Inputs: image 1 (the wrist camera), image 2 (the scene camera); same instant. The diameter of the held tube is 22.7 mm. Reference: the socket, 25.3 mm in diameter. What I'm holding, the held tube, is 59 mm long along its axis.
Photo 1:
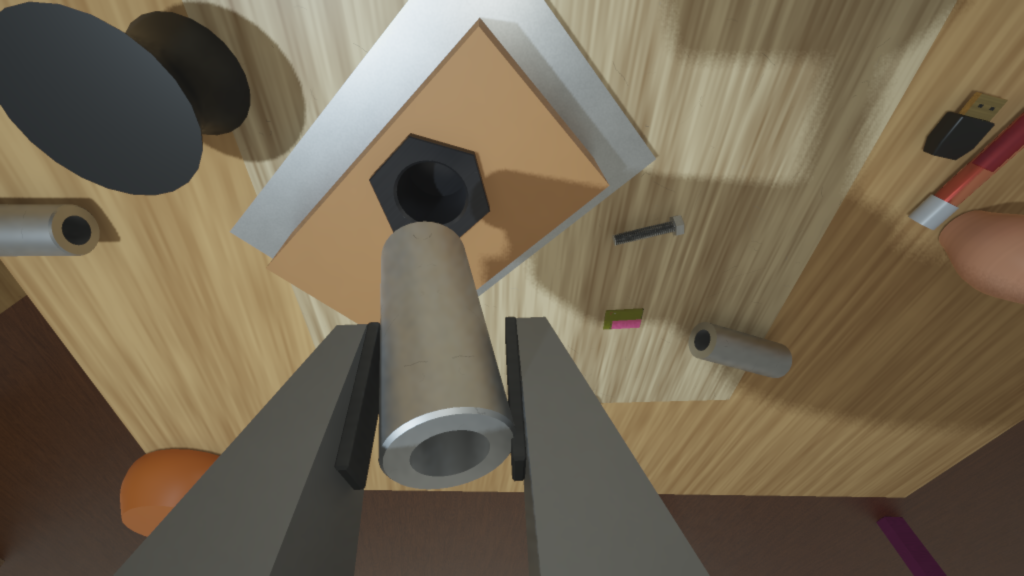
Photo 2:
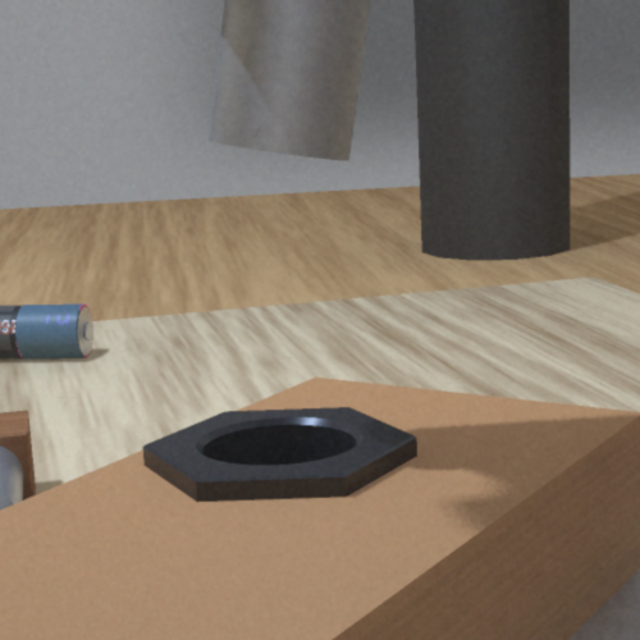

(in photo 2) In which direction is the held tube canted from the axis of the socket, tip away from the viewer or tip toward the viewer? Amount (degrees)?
toward, 2°
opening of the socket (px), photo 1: (431, 196)
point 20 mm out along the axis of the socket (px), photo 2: (272, 320)
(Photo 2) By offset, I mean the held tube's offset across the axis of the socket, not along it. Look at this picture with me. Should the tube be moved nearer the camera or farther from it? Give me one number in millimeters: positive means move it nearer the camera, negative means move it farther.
+4.5 mm
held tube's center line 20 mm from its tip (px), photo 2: (295, 22)
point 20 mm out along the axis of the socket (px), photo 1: (425, 223)
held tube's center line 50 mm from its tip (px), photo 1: (444, 410)
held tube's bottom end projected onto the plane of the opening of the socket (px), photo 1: (439, 186)
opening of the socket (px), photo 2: (279, 439)
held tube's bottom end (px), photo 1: (424, 258)
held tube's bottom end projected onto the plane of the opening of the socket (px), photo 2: (293, 431)
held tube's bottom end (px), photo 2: (278, 150)
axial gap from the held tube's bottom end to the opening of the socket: 46.7 mm
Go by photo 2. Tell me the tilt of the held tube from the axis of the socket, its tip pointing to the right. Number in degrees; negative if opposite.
-10
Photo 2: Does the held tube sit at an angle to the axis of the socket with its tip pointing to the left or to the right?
left
